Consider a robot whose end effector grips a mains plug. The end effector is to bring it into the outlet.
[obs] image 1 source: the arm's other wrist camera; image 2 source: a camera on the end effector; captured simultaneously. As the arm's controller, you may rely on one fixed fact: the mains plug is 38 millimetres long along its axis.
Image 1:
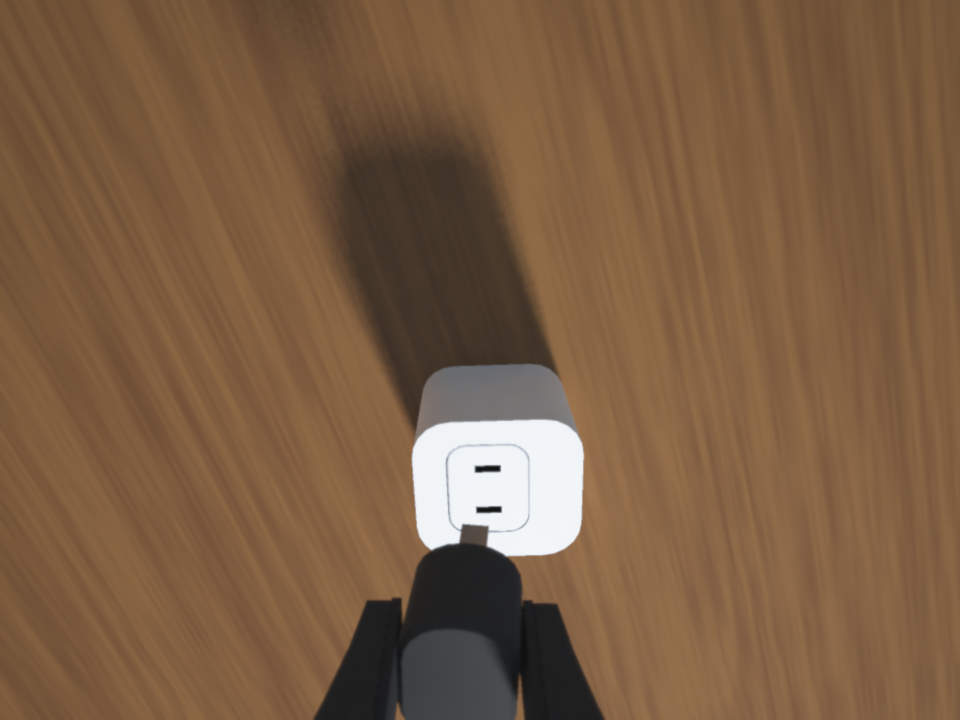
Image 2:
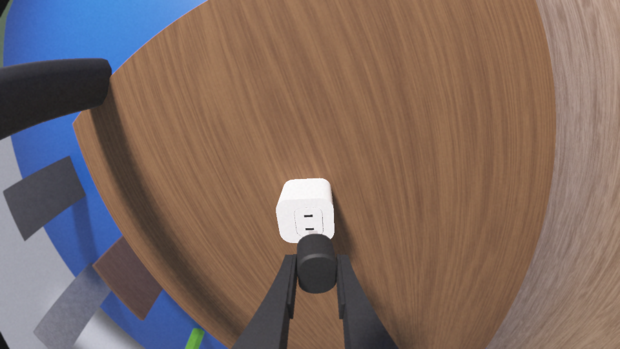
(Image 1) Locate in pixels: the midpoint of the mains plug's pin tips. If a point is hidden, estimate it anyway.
(475,548)
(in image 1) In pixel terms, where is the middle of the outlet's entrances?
(488,489)
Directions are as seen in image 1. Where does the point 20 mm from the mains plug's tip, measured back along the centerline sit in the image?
(466,613)
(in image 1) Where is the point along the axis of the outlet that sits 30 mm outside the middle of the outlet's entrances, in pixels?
(491,563)
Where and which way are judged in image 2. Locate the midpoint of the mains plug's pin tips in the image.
(312,238)
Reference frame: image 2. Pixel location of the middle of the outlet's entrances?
(309,222)
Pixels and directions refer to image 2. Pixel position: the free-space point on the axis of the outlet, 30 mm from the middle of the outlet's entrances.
(307,247)
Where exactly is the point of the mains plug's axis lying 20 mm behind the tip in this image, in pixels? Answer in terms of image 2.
(315,256)
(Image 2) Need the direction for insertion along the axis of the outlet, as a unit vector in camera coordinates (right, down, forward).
[0.00, -0.36, 0.93]
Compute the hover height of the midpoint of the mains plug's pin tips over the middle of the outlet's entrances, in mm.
22.8
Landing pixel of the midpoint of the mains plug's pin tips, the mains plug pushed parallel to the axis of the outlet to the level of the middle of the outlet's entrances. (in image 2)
(313,221)
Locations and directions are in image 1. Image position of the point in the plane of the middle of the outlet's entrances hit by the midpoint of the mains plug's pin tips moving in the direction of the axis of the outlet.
(474,494)
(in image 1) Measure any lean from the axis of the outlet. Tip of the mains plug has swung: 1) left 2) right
2
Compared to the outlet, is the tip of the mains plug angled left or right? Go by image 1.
Right.
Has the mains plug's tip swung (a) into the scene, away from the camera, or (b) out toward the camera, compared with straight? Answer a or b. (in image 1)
b
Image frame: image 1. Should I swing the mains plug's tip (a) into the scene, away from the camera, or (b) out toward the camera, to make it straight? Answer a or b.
a
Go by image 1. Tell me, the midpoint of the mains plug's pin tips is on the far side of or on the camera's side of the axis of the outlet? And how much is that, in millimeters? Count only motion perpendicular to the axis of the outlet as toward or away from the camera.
1.4 mm to the far side
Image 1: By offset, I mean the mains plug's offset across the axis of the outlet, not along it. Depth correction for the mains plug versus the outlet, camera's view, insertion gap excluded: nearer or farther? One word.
nearer
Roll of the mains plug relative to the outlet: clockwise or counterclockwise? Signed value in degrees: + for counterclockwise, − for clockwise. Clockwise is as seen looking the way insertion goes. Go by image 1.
-3.3
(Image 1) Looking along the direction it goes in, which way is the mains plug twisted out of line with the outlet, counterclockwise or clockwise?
It's twisted 3.3° clockwise out of line.
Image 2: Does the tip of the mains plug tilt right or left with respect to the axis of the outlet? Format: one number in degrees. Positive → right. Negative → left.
-5.2
